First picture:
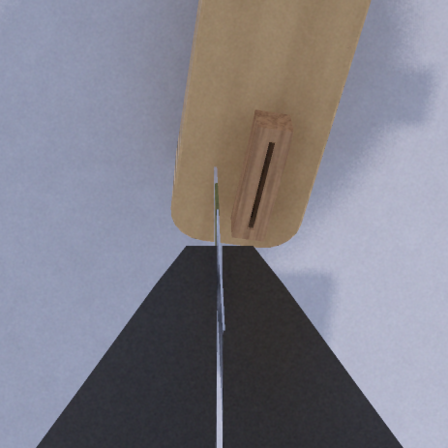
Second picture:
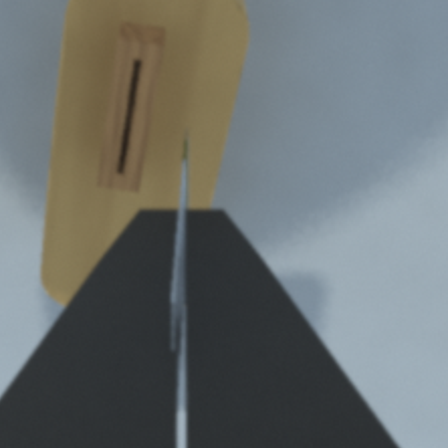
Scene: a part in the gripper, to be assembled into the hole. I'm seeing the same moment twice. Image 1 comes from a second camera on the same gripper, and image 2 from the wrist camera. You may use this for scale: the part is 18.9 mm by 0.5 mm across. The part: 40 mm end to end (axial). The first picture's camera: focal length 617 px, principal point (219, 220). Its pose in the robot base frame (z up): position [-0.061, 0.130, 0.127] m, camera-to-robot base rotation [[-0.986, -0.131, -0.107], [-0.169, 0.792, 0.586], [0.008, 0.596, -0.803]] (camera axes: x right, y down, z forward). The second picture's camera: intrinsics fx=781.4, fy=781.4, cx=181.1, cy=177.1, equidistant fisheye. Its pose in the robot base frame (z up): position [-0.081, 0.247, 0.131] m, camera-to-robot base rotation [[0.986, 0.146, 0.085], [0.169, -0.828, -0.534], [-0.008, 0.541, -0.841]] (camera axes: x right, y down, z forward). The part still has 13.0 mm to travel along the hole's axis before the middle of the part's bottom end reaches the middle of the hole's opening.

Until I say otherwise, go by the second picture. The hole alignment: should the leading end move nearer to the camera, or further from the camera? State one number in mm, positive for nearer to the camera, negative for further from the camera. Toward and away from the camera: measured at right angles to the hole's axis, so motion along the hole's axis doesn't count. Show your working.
The second picture: leading end at (186, 192), hole at (128, 119)
The first picture: leading end at (215, 210), hole at (261, 188)
Let g be the gap along the axis, d the offset away from the second picture's camera, and s the offset to the right in the second picture
s ≈ 8.9 mm
In the second picture it looks 8.6 mm out along the axis: 0.48 g + 0.87 d - 0.07 s = 8.6
In the first picture it looks 2.9 mm out along the axis: 0.56 g - 0.81 d - 0.17 s = 2.9
Solving: g = 12.9 mm, d = 3.5 mm
Answer: 3.5
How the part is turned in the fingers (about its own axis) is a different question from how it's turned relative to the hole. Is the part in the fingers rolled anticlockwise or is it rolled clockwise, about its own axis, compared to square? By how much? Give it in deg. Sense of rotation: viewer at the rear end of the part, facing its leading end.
0°
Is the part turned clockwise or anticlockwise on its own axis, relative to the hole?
Anticlockwise
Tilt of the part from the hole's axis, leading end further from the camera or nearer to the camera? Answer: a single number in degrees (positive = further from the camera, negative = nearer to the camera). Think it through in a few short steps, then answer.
If it were straight, the part would be seen about 34° from end-on
It's seen about 27° from end-on
Its rear end leans 34 - 27 = 7° nearer to the camera, so its leading end points further from the camera
Answer: 7
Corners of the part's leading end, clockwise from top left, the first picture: (213, 168), (216, 168), (216, 248), (214, 248)
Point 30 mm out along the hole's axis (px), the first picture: (273, 299)
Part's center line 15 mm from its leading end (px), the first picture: (218, 278)
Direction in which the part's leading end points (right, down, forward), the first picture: [-0.04, -0.69, 0.73]
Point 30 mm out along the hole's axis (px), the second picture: (111, 244)
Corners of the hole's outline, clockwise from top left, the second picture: (134, 59), (141, 61), (123, 175), (116, 174)
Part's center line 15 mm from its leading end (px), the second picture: (182, 249)
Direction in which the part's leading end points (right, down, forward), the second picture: [0.04, -0.44, 0.90]
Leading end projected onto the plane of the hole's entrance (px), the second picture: (186, 143)
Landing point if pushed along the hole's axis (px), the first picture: (215, 169)
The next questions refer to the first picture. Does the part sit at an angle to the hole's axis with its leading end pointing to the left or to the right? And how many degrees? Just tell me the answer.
1° left
